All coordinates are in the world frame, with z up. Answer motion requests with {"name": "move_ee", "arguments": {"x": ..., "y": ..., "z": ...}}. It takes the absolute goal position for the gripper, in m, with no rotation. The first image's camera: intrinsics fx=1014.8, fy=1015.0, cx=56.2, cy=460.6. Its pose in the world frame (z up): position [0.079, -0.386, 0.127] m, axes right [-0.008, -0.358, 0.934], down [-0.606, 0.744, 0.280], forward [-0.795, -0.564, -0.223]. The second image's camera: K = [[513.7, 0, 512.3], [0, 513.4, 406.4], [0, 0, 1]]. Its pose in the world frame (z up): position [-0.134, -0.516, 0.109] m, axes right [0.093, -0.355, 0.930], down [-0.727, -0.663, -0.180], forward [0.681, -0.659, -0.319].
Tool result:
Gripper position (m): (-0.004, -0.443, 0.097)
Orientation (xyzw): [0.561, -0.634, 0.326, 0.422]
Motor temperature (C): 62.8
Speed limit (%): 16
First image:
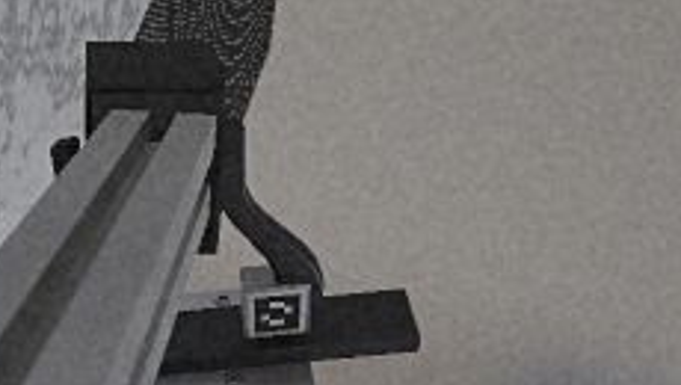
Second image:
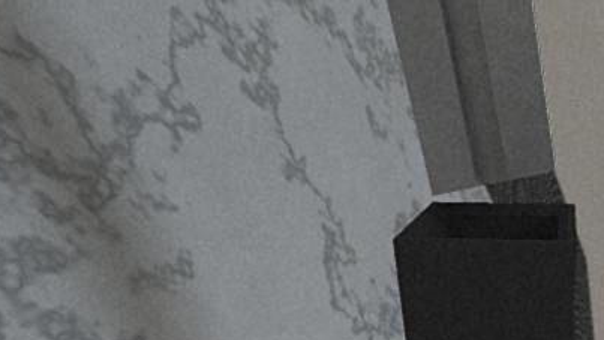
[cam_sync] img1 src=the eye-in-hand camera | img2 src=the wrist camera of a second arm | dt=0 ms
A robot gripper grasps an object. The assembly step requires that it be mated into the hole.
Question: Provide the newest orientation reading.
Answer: [0.561, -0.634, 0.326, 0.422]

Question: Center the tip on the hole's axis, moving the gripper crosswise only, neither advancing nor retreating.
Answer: {"name": "move_ee", "arguments": {"x": -0.012, "y": -0.441, "z": 0.098}}

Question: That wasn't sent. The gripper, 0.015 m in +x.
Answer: {"name": "move_ee", "arguments": {"x": 0.011, "y": -0.443, "z": 0.097}}
